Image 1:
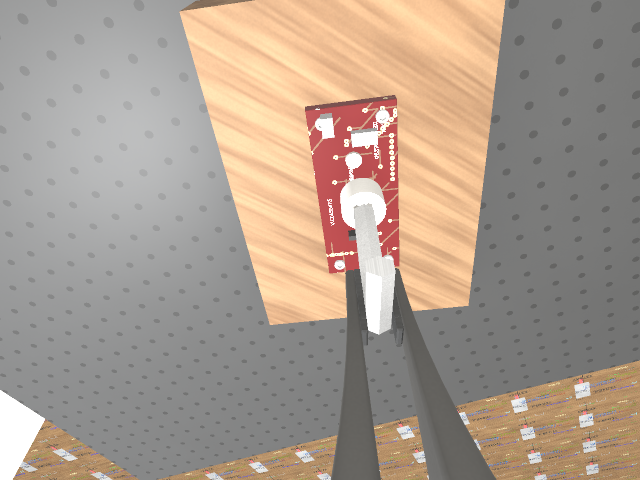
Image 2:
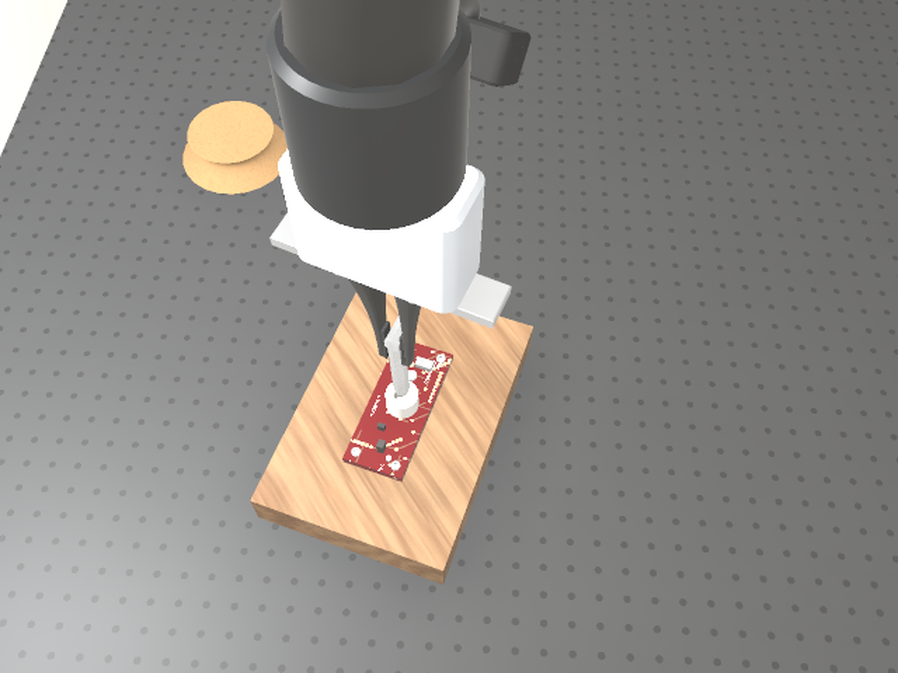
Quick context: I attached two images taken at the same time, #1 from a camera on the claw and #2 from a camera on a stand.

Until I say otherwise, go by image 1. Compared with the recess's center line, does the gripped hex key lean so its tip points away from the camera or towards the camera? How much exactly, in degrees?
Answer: 1° towards

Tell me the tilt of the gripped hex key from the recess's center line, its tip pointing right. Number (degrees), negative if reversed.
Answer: 1

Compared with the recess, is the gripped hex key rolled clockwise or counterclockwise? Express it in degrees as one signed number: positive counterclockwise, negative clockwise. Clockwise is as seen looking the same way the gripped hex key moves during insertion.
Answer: -4

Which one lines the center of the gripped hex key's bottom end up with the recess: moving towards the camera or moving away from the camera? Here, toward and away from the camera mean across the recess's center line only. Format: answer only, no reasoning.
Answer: away

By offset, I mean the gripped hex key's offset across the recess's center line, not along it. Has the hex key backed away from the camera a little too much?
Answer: No
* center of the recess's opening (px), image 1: (363, 211)
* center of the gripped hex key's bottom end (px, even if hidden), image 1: (363, 212)
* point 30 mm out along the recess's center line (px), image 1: (372, 259)
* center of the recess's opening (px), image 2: (401, 394)
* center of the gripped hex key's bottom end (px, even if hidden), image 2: (402, 389)
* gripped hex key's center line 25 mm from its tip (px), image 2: (398, 366)
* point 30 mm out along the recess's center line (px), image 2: (399, 366)
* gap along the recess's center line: 3 mm
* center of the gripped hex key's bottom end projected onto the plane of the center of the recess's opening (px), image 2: (402, 391)
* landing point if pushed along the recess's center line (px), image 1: (362, 208)
